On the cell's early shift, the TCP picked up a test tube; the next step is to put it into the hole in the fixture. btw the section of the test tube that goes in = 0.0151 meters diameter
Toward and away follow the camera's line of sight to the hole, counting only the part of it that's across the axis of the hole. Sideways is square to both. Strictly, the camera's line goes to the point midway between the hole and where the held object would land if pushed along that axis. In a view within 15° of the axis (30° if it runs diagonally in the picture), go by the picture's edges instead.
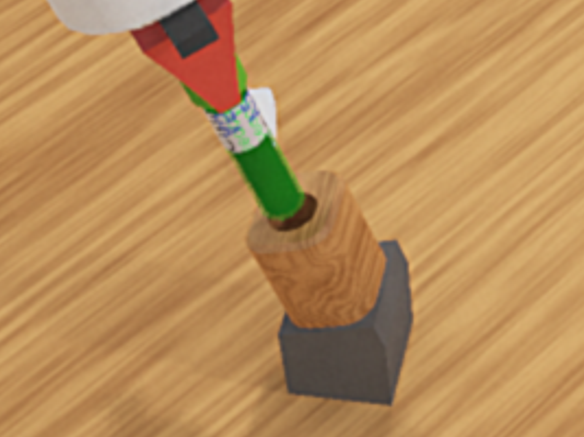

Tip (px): (283,204)
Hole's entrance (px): (293,211)
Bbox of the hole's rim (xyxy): [268, 192, 317, 231]
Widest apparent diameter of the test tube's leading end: 42 px
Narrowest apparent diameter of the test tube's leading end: 28 px
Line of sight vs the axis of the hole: 51°
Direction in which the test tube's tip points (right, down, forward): [0.27, 0.62, 0.74]
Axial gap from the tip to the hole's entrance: 4 mm
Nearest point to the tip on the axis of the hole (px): (288,203)
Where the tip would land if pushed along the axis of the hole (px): (288,212)

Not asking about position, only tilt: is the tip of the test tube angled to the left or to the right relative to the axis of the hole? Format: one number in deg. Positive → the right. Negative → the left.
0

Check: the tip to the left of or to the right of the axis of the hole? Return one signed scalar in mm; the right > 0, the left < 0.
-1

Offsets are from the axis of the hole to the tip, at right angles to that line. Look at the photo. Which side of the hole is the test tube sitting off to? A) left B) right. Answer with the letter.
A

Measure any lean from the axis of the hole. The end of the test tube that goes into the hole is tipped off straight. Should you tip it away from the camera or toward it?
toward

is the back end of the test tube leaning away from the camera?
no
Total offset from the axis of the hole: 1 mm
